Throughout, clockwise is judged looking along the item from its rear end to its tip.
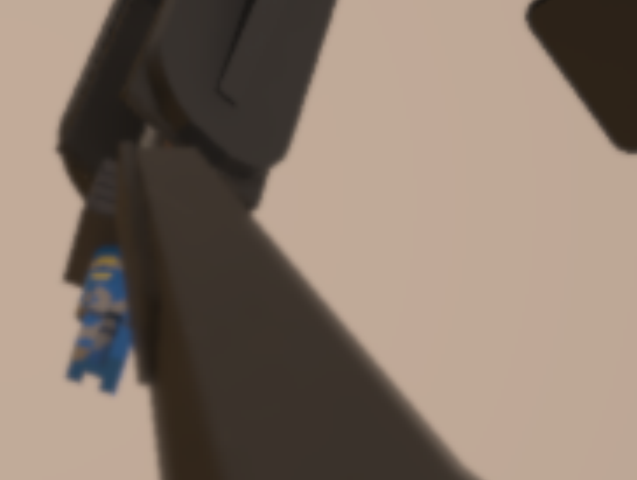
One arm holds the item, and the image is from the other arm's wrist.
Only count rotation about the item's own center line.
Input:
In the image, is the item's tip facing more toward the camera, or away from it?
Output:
toward
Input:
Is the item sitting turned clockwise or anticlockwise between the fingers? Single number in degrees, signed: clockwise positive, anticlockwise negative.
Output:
29
